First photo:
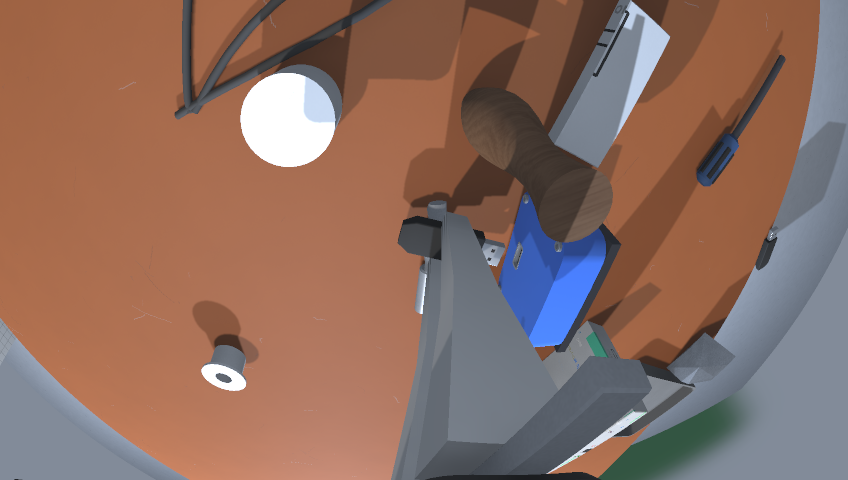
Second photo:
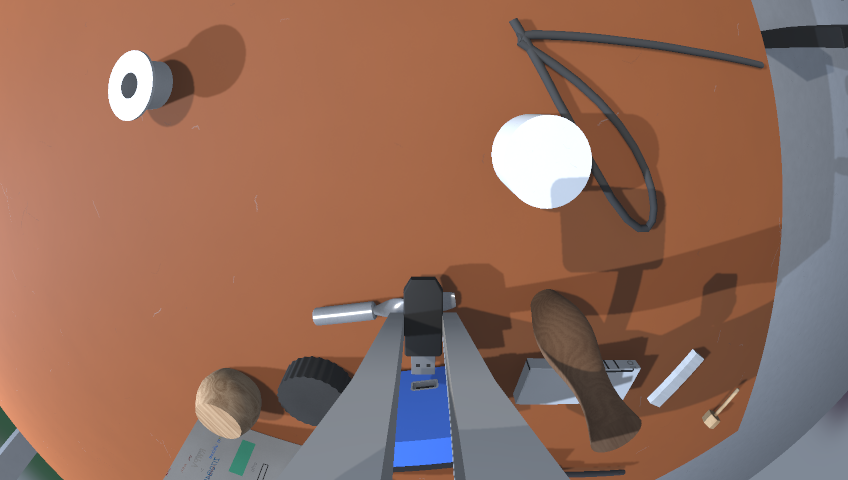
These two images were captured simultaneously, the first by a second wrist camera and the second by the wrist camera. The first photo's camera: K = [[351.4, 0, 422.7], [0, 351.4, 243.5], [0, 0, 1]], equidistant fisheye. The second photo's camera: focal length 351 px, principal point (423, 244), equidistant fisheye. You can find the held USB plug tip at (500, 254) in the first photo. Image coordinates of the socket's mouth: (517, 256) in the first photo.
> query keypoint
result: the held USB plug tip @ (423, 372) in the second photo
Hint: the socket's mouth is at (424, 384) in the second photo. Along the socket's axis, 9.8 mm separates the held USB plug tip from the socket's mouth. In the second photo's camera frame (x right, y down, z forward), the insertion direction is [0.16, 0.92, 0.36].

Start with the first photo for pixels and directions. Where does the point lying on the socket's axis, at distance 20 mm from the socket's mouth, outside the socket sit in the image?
(481, 255)

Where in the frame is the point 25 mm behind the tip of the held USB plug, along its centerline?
(454, 244)

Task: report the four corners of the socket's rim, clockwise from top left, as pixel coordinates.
(519, 243), (522, 249), (516, 268), (513, 262)

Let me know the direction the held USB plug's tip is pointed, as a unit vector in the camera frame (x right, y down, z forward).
[0.97, 0.22, 0.14]

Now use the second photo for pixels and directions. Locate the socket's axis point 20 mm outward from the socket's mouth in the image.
(418, 357)

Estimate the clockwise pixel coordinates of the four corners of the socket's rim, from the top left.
(412, 383), (436, 380), (436, 386), (412, 389)

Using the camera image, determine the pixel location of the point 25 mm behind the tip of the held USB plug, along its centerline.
(423, 330)

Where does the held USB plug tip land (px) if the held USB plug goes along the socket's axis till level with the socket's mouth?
(426, 385)

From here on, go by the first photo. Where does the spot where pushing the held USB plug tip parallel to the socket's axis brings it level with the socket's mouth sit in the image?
(518, 255)

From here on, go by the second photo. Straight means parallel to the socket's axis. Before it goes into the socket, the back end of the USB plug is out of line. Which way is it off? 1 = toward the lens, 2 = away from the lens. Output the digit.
2

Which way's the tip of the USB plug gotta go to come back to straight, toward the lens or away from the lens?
Away

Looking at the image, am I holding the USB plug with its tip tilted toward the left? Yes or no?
Yes

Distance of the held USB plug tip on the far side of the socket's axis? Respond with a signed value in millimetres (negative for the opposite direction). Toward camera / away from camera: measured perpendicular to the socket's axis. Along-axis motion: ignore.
-0.6

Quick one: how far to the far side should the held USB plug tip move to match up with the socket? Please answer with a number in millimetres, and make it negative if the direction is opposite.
0.6

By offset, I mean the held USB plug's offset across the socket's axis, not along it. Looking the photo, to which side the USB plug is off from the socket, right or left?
Right

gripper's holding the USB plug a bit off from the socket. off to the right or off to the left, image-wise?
to the right
